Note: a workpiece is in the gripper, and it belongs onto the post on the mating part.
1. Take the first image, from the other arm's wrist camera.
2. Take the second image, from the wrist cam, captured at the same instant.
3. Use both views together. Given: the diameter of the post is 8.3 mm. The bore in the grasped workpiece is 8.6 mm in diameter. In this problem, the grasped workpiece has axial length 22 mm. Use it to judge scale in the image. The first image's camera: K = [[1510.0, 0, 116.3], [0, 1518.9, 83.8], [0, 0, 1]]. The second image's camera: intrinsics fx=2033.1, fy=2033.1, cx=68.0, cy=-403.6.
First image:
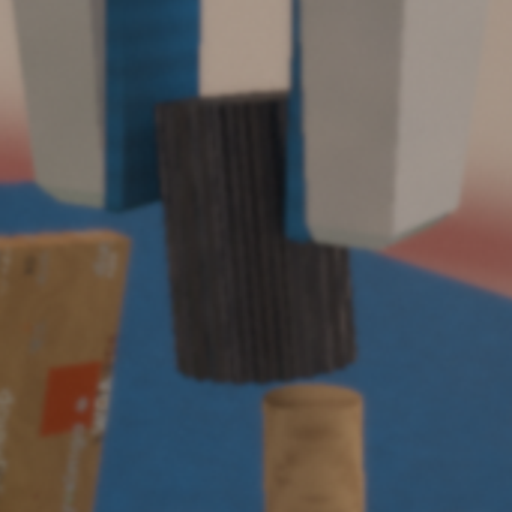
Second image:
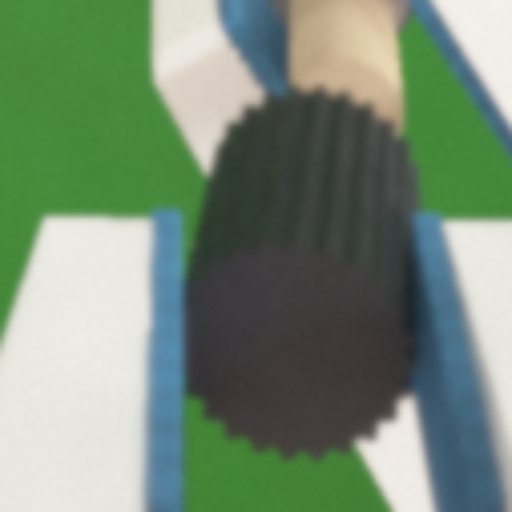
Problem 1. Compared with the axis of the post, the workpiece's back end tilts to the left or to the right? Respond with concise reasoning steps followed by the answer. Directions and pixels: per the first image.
Leading end at (266, 362)
20 mm back along its center line: (246, 118)
If it were straight, that would be at (261, 118)
The difference has a component of 15.5 px to the left
At about 12.33 px/mm, that's 15.5 / 12.33 = 1.3 mm
Its back end leans asin(1.3 / 20) = 4° that way, so its leading end points to the right
Answer: Left
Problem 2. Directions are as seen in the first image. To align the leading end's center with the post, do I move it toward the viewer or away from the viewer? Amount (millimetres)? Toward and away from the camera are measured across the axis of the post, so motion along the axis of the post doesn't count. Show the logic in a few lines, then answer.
The first image: leading end at (266, 362), post at (312, 397)
The second image: leading end at (315, 181), post at (346, 113)
Let g be the gap along the axis, d the offset away from the first image's camera, and s the offset to the right in the first image
s ≈ -3.7 mm
In the first image it looks 2.8 mm out along the axis: 0.96 g + 0.27 d = 2.8
In the second image it looks 4.7 mm out along the axis: 0.43 g - 0.81 d - 0.39 s = 4.7
Solving: g = 3.5 mm, d = -2.2 mm
Answer: 2.2 mm away
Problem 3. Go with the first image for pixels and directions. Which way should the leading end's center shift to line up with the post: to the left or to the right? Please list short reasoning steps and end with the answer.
Leading end at (266, 362), post at (312, 397)
Gap along the axis ≈ 3.5 mm
Pushed straight on, it lands at (267, 404)
Its miss has a component of 45.2 px to the left
Scale that way ≈ 12.14 px/mm
Offset = 45.2 / 12.14 = 3.7 mm
Answer: Right
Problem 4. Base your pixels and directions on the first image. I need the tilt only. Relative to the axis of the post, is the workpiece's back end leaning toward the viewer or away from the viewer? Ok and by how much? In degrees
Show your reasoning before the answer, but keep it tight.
If it were straight, the workpiece would be seen about 75° from end-on
It's seen about 77° from end-on
Its back end leans 77 - 75 = 2° away from the viewer, so its leading end points toward the viewer
Answer: 2° away
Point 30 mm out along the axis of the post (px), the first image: (306, 36)
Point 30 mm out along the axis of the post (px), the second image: (357, 342)
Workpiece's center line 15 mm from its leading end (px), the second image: (300, 293)
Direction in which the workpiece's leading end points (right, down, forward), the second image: [0.18, -0.20, 0.96]
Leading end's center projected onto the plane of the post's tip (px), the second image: (314, 158)
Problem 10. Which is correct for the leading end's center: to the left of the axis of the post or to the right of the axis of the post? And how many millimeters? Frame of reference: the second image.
2.4 mm left
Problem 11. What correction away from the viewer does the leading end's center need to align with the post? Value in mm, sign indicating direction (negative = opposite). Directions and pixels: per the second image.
-3.5
